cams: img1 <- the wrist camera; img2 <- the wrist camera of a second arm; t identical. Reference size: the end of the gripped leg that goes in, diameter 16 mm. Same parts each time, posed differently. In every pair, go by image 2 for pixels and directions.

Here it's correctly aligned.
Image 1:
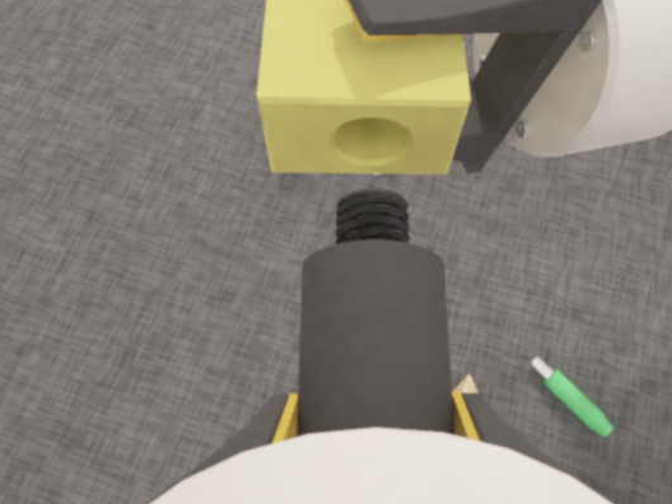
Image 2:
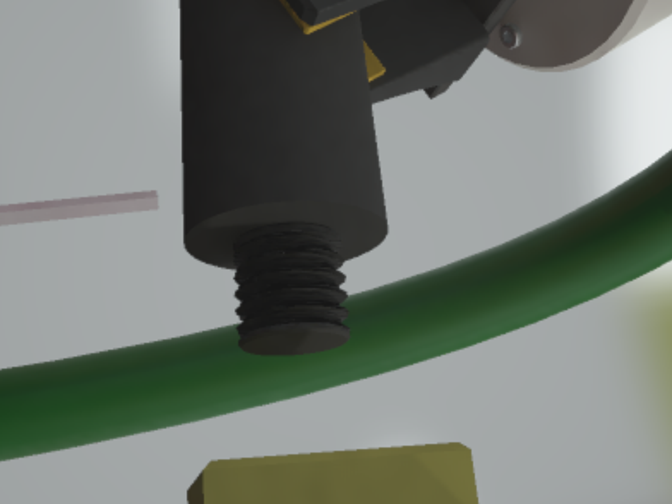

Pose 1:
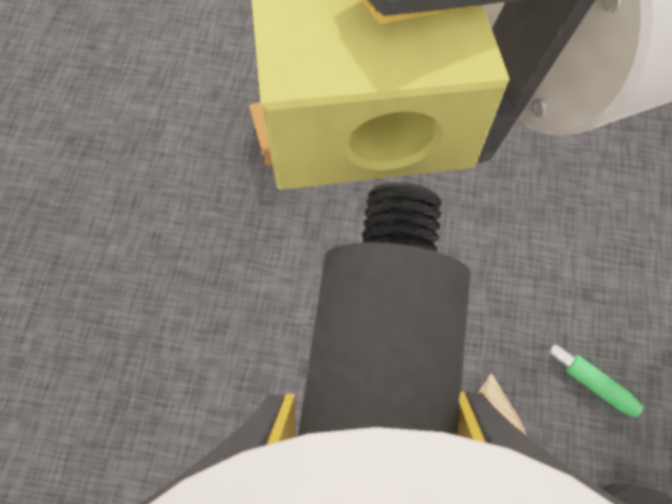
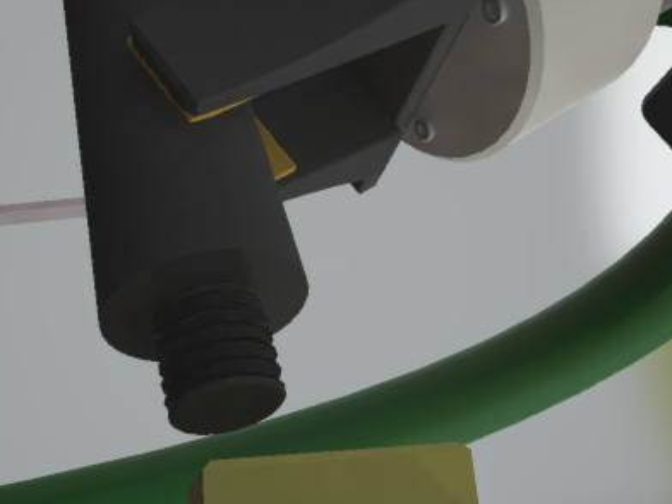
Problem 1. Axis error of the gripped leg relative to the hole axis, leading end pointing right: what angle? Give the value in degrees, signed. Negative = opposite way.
+9.4
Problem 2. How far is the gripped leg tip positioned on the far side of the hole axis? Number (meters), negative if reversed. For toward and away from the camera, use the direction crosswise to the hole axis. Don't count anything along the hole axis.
-0.0032
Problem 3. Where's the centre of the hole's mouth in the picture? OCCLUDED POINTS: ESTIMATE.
(304, 464)
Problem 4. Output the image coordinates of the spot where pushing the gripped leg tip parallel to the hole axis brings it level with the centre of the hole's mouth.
(231, 469)

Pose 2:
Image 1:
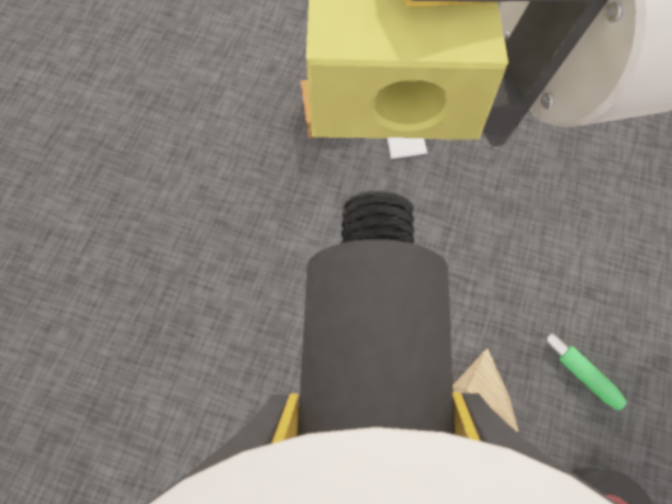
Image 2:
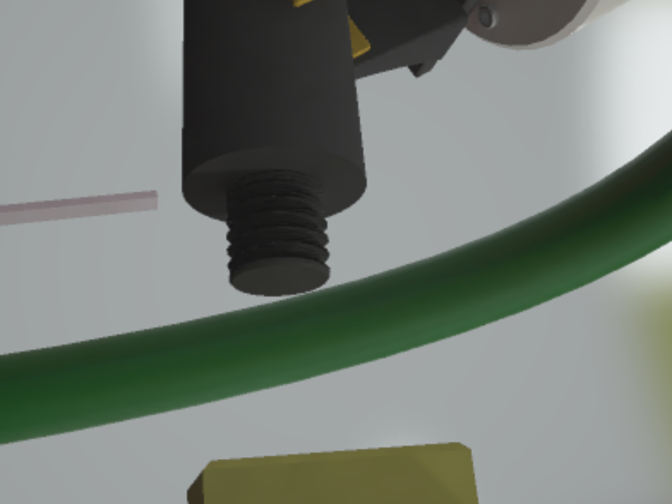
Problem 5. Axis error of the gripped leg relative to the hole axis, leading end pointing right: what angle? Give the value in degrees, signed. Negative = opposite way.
-1.1
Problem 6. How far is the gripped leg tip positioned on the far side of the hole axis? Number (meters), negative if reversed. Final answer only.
+0.0082
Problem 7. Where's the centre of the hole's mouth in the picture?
(304, 464)
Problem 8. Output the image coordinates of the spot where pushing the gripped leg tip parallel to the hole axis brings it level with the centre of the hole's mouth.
(293, 469)

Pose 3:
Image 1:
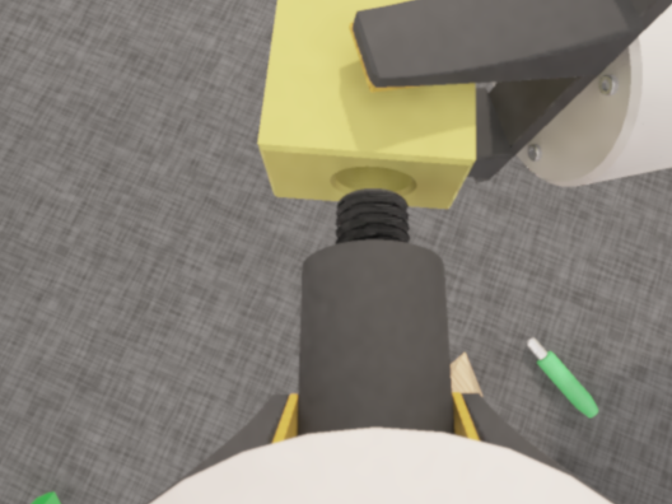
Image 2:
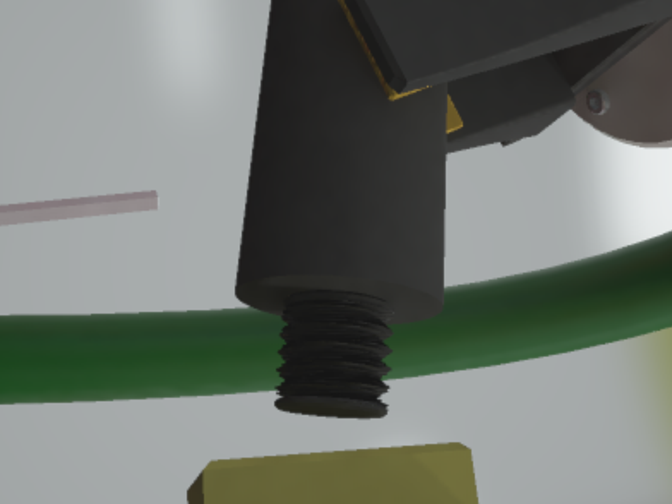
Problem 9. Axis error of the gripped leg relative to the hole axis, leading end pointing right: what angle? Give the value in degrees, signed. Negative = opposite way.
-9.2
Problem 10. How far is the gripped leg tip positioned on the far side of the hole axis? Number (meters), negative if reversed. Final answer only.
+0.0009
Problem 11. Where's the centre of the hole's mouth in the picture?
(304, 464)
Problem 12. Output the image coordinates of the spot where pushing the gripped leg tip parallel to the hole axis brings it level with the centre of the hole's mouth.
(334, 462)

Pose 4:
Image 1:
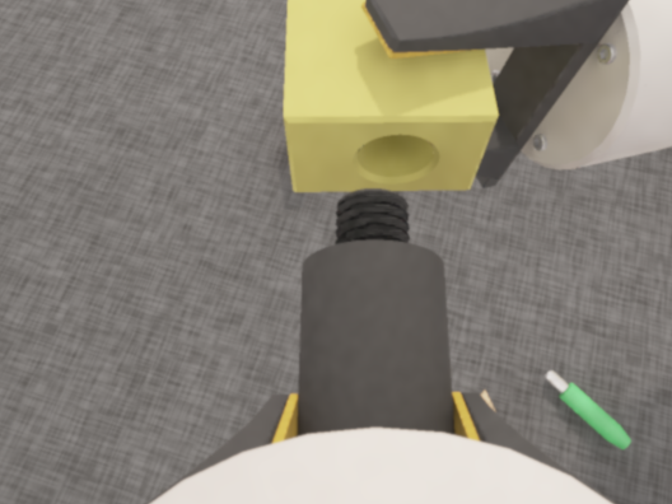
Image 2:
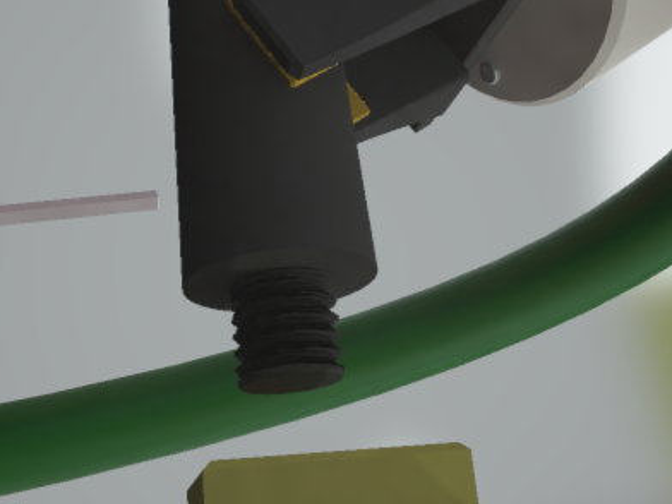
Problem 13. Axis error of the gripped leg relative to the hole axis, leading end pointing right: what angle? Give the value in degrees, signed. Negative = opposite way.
+2.0
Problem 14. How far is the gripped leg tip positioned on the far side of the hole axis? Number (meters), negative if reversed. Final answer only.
+0.0060
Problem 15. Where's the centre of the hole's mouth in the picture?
(304, 464)
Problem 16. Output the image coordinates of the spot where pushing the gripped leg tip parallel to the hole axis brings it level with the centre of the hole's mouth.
(298, 468)
